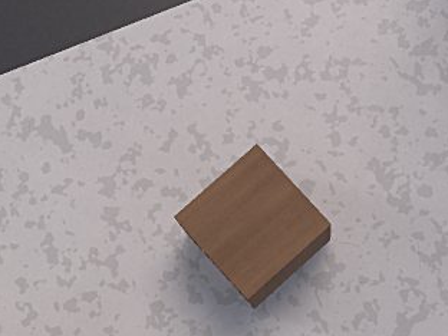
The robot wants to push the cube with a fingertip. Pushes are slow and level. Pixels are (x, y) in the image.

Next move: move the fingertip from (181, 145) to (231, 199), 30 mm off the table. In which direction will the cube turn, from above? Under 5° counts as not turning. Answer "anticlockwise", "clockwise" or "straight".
straight
